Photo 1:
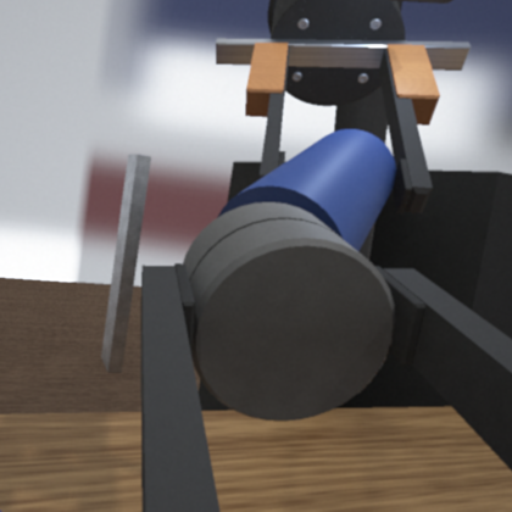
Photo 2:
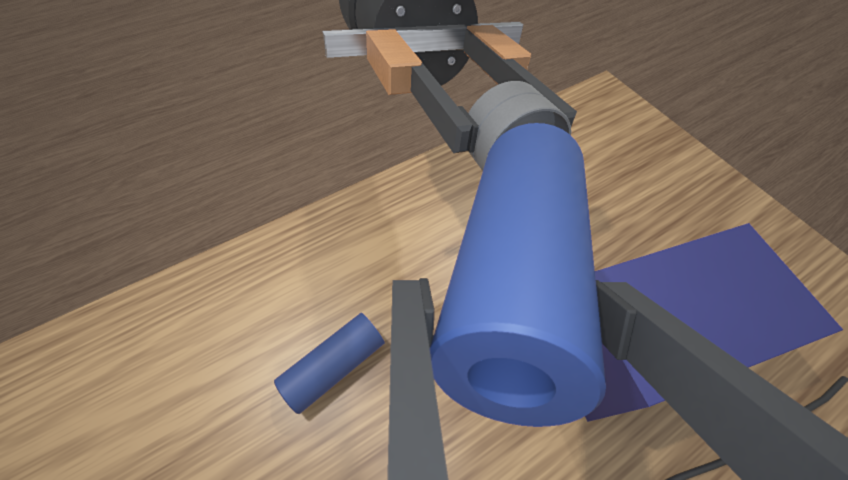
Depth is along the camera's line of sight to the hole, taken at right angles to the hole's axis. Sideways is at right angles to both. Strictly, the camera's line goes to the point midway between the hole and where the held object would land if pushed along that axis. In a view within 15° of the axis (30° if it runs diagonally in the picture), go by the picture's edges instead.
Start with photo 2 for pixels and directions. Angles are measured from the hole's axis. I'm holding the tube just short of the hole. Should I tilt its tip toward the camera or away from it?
Toward the camera.
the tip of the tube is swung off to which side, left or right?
right
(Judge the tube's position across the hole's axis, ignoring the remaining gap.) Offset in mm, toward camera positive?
6.0 mm
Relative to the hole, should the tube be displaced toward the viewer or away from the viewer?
Away from the viewer
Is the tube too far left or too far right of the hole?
left
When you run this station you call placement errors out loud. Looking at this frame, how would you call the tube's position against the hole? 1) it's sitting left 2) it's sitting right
1
